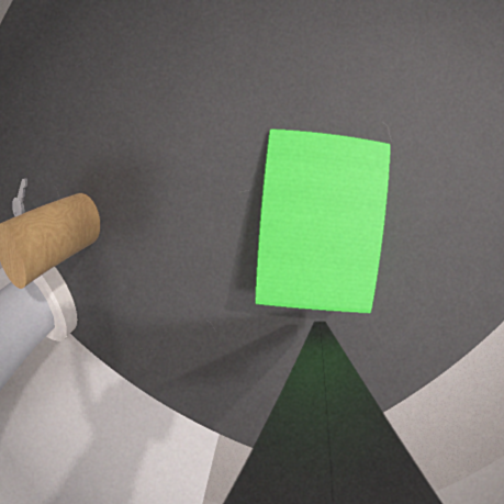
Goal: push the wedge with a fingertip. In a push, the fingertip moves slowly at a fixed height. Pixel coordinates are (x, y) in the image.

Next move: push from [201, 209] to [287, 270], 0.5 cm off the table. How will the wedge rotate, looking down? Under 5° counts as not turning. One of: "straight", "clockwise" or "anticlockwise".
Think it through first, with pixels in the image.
In the image, it goes mostly right.
The center of mass is at [320, 240].
The push's line passes below the center of mass.
Pushing right, below the center of mass, turns it counterclockwise.
Answer: anticlockwise
